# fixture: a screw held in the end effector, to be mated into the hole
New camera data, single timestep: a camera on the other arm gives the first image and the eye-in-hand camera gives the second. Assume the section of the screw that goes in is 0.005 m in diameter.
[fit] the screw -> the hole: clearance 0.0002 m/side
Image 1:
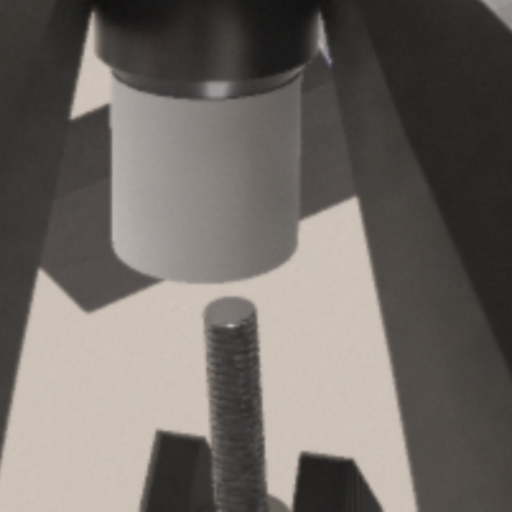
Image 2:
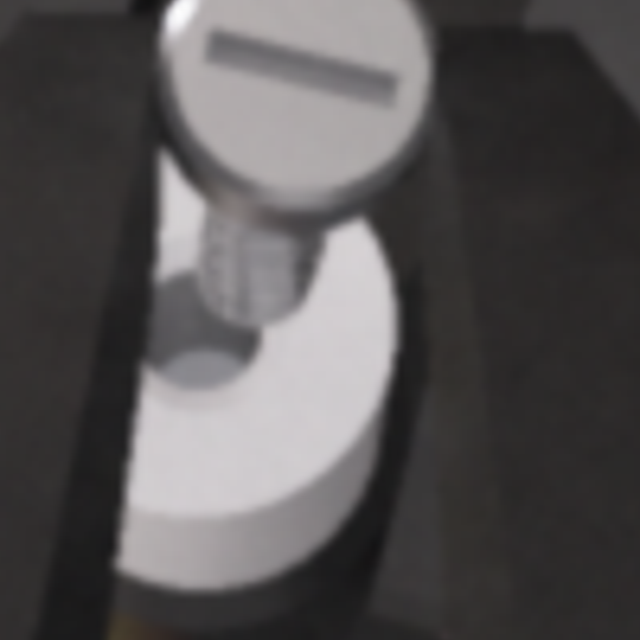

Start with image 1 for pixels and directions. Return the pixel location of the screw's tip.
[229, 309]
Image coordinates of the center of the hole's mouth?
[205, 238]
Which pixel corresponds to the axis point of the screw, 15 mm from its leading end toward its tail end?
[238, 460]
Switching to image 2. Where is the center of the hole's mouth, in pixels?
[199, 321]
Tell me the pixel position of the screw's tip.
[255, 271]
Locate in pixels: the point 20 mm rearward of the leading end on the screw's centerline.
[290, 115]
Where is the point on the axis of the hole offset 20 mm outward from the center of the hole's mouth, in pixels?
[191, 176]
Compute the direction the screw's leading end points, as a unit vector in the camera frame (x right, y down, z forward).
[-0.10, 0.38, 0.92]
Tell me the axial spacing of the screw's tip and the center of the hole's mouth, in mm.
6 mm
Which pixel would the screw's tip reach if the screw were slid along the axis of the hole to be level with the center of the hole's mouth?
[255, 313]
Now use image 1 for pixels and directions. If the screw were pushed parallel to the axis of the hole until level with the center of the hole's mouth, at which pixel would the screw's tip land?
[230, 243]
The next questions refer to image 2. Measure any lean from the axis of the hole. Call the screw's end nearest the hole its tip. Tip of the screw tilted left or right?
Left
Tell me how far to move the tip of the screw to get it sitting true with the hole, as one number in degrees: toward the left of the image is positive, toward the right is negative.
-3°
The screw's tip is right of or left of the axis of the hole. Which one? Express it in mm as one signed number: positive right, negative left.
2
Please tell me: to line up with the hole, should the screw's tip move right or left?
Left
